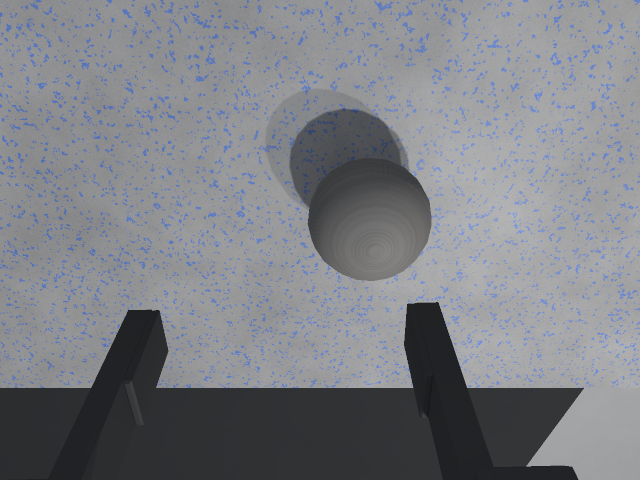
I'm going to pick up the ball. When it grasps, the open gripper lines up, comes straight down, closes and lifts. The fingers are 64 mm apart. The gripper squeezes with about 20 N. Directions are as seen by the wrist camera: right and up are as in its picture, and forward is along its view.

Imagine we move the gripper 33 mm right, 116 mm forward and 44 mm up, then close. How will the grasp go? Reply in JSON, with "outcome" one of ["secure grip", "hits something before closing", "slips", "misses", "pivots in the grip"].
{"outcome": "secure grip"}

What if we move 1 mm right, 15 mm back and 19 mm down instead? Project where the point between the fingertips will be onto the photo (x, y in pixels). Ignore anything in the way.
(285, 418)

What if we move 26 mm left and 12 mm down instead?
(188, 370)

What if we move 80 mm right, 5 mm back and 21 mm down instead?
(594, 412)

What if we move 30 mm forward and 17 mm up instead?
(290, 259)

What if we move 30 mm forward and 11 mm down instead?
(291, 344)

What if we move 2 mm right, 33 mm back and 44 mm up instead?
(282, 137)
